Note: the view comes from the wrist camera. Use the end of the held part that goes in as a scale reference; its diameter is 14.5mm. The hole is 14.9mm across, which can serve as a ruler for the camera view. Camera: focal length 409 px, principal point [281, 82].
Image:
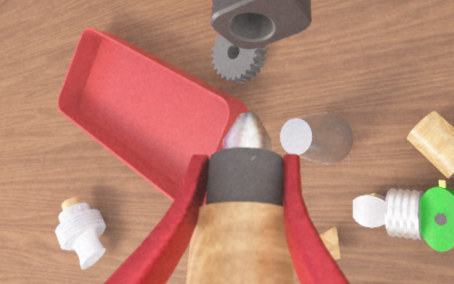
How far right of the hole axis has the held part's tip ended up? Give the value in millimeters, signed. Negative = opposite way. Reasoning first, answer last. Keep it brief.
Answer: Leading end at [248, 116], hole at [251, 28]
Gap along the axis ≈ 31.9 mm
Pushed straight in, it lands at [252, 32]
Its miss has a component of 1.0 px right
Scale that way ≈ 2.94 px/mm
Offset = 1.0 / 2.94 = 0.3 mm
=> 0.3
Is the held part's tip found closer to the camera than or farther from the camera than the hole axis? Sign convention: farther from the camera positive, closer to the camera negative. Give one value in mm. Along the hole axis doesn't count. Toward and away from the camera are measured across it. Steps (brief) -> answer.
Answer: Leading end at [248, 116], hole at [251, 28]
Gap along the axis ≈ 31.9 mm
Pushed straight in, it lands at [252, 32]
Its miss has a component of 3.9 px farther from the camera
Scale that way ≈ 1.77 px/mm
Offset = 3.9 / 1.77 = 2.2 mm
=> 2.2
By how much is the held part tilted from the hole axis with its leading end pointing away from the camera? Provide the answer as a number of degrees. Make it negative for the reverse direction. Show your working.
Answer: If it were straight, the held part would be seen about 65° from end-on
It's seen about 65° from end-on
Its back end leans 65 - 65 = 0°
=> 0
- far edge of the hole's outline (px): [250, 40]
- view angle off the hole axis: 53°
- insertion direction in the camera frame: [0.00, -0.87, 0.49]
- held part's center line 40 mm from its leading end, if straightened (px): [243, 259]
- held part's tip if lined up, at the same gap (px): [247, 113]
